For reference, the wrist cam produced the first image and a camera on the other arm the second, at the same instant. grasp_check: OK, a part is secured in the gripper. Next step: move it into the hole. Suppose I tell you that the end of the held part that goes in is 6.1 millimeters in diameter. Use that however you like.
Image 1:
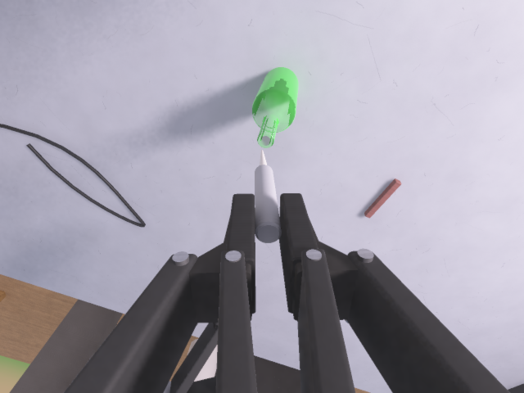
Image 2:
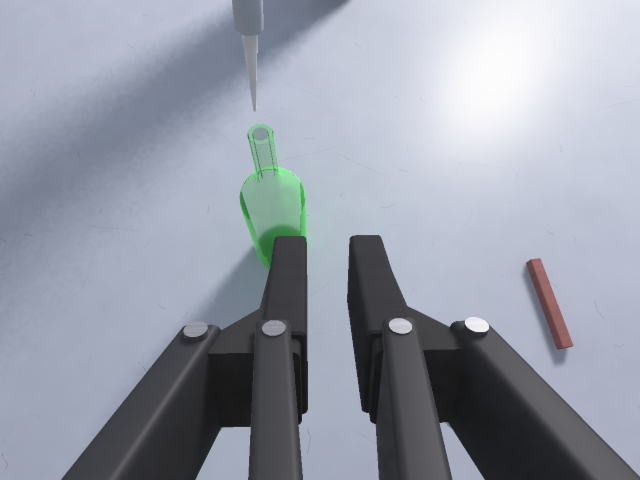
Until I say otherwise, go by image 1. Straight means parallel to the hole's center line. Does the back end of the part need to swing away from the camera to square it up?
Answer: Yes

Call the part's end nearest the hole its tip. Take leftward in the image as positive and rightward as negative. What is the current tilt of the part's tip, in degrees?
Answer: 6.8°

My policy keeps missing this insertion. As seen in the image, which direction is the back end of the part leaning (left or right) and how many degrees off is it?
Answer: Right, 6.8 degrees

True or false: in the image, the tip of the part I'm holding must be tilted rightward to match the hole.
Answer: True
